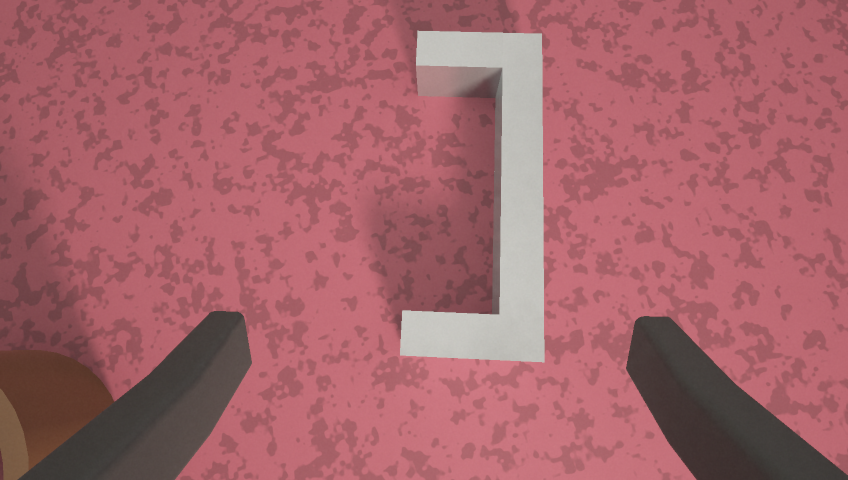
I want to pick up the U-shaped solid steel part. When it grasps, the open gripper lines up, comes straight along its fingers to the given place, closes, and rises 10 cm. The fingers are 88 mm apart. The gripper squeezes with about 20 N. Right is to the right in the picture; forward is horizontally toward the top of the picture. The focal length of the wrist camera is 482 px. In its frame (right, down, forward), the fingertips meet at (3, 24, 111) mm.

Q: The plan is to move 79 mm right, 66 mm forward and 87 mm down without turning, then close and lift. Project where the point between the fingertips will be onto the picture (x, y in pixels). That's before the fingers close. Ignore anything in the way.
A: (620, 188)

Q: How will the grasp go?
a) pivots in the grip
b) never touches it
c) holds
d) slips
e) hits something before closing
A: e
